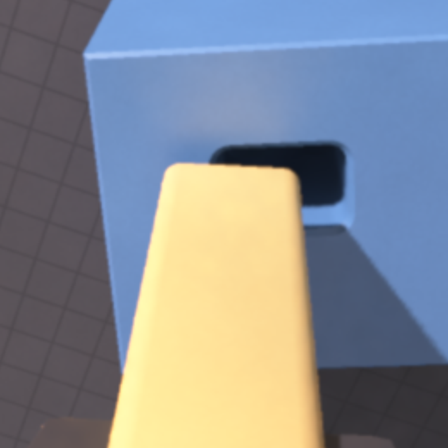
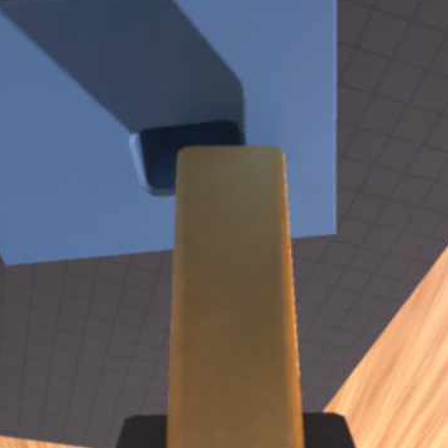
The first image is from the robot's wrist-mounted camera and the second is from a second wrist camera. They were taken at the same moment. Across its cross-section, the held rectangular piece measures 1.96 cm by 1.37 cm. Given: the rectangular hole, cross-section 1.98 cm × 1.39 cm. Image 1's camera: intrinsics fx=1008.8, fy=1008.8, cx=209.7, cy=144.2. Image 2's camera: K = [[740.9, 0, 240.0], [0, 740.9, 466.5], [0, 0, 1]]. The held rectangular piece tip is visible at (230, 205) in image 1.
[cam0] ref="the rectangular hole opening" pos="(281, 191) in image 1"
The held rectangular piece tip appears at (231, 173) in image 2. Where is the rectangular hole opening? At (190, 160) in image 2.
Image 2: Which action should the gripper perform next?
Turn the held rectangular piece 6° counterclockwise, as seen from its tail end. Move the held rectangular piece 7.6 mm left and 1.0 mm away from the camera. Then slide it straight in.
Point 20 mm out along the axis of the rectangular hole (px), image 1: (285, 254)
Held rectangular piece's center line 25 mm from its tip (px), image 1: (225, 293)
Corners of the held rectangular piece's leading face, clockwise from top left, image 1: (173, 167), (291, 173), (286, 242), (171, 236)
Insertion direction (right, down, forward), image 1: [0.04, -0.38, 0.92]
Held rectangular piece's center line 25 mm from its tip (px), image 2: (232, 273)
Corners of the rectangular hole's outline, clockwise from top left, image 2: (131, 134), (238, 122), (246, 184), (148, 194)
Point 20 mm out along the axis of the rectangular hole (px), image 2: (189, 236)
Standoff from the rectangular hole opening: 4.6 mm
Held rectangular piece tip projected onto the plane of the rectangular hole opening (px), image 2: (230, 156)
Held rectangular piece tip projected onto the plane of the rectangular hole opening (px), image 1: (231, 192)
